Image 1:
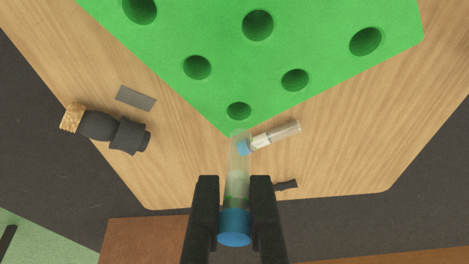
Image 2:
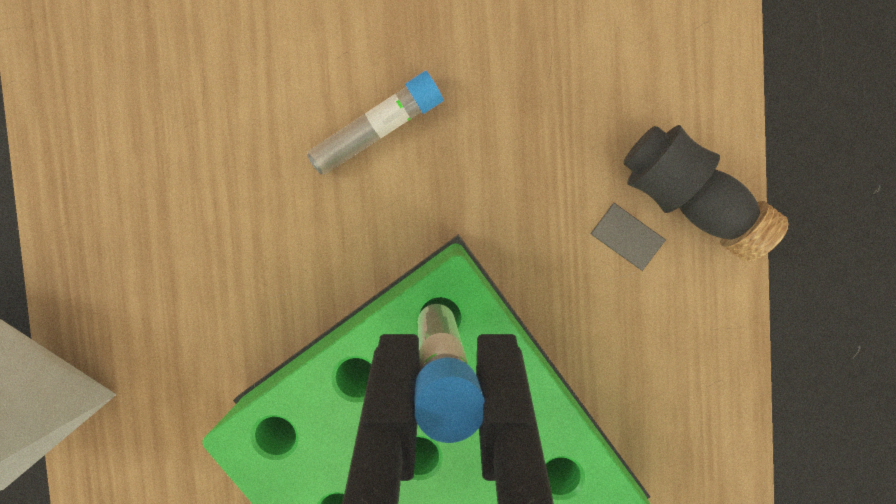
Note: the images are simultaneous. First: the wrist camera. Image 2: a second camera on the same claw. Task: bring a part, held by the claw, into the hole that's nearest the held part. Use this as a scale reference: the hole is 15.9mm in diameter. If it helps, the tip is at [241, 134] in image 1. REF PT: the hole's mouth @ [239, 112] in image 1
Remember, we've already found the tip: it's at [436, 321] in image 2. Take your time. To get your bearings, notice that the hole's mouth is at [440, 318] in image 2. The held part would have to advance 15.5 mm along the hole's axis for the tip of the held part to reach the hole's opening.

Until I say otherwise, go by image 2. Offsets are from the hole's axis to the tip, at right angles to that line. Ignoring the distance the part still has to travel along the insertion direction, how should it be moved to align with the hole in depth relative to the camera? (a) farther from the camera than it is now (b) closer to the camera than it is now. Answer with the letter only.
a

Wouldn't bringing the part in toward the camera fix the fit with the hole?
No
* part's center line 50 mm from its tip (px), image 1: [235, 209]
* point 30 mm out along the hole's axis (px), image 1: [239, 148]
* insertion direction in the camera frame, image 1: [0.00, -0.72, 0.69]
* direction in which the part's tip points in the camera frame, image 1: [0.07, -0.70, 0.71]
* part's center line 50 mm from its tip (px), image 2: [445, 382]
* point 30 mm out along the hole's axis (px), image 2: [438, 344]
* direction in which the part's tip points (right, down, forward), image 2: [-0.07, -0.16, 0.98]
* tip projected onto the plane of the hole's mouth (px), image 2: [437, 309]
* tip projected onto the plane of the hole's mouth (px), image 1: [240, 116]

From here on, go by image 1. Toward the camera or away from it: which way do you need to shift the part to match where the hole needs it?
Toward

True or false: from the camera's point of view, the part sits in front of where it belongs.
False
